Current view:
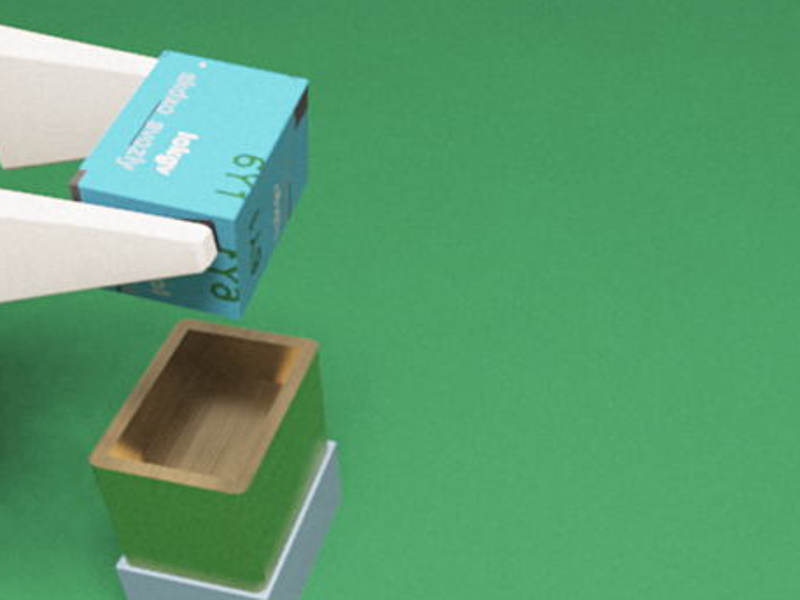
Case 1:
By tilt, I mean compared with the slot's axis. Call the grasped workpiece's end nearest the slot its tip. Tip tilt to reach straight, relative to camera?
6° toward the camera.
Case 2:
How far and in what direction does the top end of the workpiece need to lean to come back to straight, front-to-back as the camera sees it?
6° away from the camera
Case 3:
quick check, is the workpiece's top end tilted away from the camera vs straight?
no
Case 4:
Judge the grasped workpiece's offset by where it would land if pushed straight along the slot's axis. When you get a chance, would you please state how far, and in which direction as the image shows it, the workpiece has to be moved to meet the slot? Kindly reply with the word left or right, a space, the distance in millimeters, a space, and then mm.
left 6.3 mm
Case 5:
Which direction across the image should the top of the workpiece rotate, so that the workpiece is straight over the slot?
Left
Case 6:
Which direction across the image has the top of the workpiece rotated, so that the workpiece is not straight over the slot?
Right
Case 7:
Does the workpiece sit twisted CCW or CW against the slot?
It sits twisted 2° CCW.
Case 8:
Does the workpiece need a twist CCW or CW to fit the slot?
It needs a 2° twist CW.
